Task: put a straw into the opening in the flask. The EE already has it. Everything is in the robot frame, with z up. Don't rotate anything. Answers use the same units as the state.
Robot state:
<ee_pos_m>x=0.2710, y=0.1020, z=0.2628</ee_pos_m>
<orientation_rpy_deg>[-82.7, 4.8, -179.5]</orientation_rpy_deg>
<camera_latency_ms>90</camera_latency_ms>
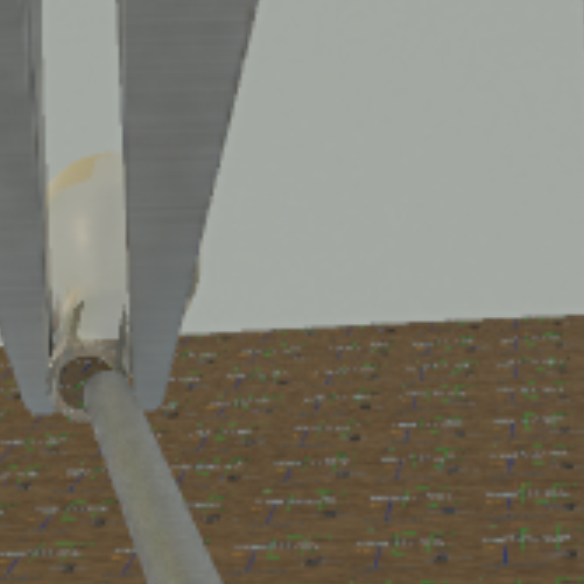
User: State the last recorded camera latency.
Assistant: 90 ms
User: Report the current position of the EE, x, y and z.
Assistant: x=0.2710, y=0.1020, z=0.2628
